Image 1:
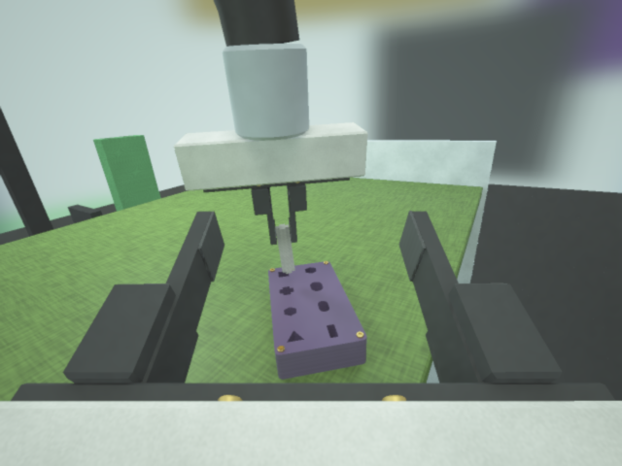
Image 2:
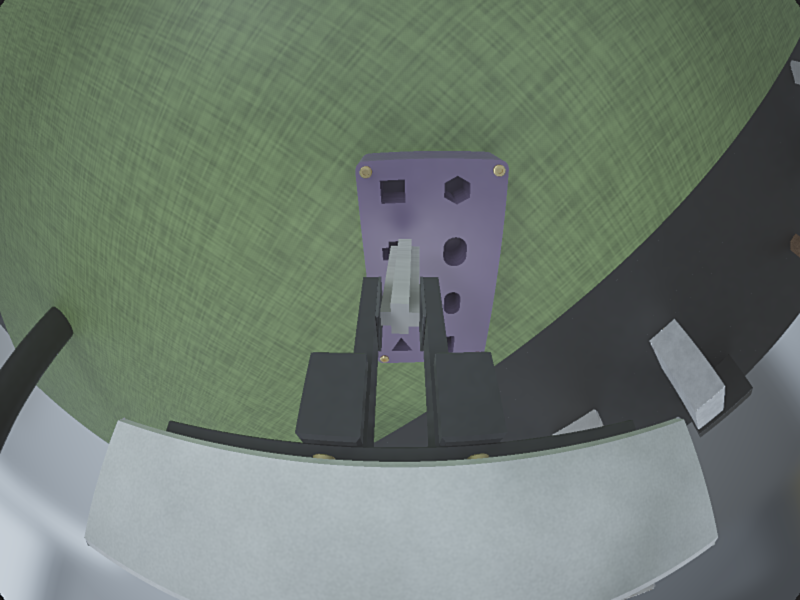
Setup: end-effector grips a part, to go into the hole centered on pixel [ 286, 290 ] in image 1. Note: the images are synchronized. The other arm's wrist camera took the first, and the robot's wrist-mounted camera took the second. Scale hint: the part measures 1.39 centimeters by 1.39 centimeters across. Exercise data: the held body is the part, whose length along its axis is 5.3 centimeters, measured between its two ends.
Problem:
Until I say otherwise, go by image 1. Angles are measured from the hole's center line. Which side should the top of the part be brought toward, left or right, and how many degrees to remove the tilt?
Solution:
Right, 3°
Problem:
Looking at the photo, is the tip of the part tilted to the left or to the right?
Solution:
To the right.
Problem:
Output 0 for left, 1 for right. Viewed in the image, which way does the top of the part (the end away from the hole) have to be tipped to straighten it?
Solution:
1
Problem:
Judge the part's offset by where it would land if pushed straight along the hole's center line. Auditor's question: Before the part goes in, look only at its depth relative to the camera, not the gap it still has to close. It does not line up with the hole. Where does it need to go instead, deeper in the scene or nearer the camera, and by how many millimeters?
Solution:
Nearer the camera, 11.1 mm
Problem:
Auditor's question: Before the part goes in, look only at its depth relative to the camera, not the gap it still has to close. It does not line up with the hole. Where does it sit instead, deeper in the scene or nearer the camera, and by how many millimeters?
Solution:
Deeper in the scene, 11.1 mm
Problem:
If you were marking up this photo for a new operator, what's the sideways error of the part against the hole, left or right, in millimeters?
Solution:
Right, 4.6 mm
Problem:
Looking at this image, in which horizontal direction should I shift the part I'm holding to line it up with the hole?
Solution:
To the left.
